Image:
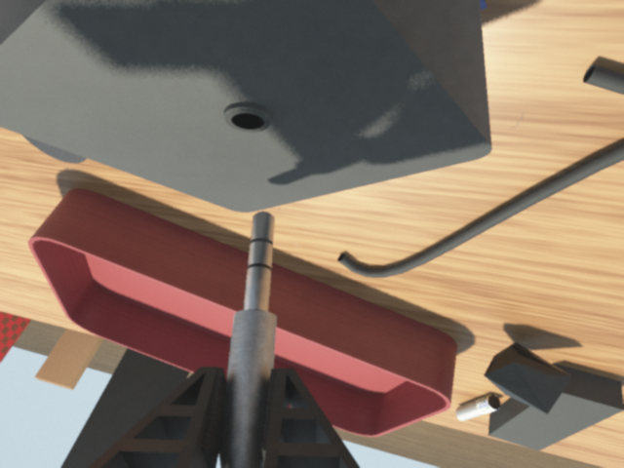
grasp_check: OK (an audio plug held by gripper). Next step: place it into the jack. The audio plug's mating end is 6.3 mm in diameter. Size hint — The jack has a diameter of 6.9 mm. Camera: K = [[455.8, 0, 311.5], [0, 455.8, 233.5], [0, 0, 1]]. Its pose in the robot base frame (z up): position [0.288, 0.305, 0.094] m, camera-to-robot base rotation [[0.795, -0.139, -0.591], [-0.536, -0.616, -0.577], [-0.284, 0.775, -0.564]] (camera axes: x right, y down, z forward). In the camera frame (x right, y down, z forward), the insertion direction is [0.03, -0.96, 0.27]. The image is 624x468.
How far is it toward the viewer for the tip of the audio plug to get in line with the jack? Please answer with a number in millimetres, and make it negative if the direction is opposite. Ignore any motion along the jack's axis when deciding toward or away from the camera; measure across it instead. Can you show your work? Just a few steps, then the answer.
Tip at (264, 215), jack at (247, 121)
Gap along the axis ≈ 8.3 mm
Pushed straight in, it lands at (265, 188)
Its miss has a component of 63.1 px away from the viewer
Scale that way ≈ 1.66 px/mm
Offset = 63.1 / 1.66 = 38.0 mm
So: 38.0
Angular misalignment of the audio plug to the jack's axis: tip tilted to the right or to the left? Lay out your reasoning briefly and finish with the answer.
Tip at (264, 215)
50 mm back along its center line: (248, 399)
If it were straight, that would be at (252, 400)
The difference has a component of 5.5 px to the left
At about 4.1 px/mm, that's 5.5 / 4.1 = 1.3 mm
Its rear end leans asin(1.3 / 50) = 1° that way, so its tip points to the right
So: Right
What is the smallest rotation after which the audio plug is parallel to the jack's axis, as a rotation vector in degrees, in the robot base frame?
[10, -7, -3]
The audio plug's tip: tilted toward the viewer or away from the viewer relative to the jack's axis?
Away
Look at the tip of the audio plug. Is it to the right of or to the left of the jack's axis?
Right
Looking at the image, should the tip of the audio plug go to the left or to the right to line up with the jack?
Left
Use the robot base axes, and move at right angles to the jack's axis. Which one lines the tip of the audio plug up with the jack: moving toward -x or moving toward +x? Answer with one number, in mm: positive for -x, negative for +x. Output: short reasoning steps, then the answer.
Move to the right ≈ -5.4 mm, along [0.70, -0.64, -0.30]
Move away from the viewer ≈ -38.1 mm, along [-0.71, -0.64, -0.30]
x: -5.4 × 0.7 + -38.1 × -0.71 = 23.3 mm
So: -23.3
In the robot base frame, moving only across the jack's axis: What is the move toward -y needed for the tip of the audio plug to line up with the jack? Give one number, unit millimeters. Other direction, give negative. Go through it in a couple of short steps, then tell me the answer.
Move to the right ≈ -5.4 mm, along [0.70, -0.64, -0.30]
Move away from the viewer ≈ -38.1 mm, along [-0.71, -0.64, -0.30]
y: -5.4 × -0.64 + -38.1 × -0.64 = 27.8 mm
So: -27.8
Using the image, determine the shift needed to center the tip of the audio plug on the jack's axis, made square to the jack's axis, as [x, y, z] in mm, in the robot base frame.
[23.3, 27.7, 13.0]
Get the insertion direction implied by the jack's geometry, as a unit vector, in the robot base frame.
[0.00, 0.42, -0.91]
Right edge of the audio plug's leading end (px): (271, 215)
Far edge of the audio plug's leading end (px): (263, 219)
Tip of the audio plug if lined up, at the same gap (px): (245, 157)
